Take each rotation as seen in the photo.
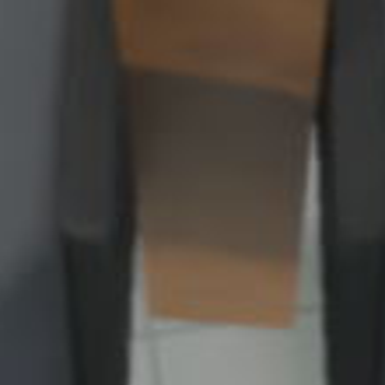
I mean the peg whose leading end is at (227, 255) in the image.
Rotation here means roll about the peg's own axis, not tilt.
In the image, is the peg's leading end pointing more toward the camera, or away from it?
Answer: Away
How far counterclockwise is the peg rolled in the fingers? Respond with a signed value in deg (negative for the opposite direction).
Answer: -5
